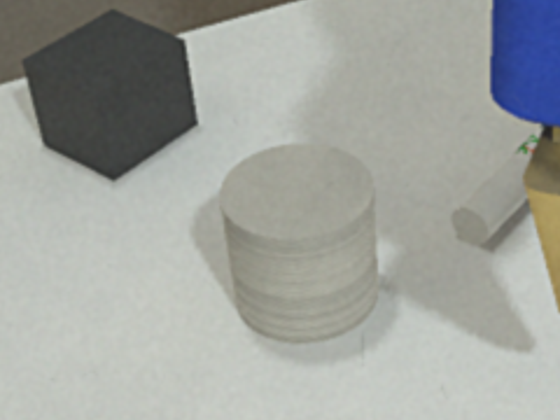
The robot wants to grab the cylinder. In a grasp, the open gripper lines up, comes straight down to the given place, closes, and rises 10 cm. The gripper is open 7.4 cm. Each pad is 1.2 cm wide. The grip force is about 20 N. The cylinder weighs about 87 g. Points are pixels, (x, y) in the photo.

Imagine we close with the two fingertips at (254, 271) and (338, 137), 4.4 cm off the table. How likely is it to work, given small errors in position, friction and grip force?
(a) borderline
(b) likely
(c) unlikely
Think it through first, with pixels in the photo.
Way in: clear.
The fingers overlap it by 0.4 cm from their tips.
Width at the pads: 5.0 cm
Once gripped, the pads press on it head-on.
Weight: about 87 g
Center of mass: (302, 242), 0.1 cm horizontally from the middle of where it's gripped
The pads can hold that.
Answer: b
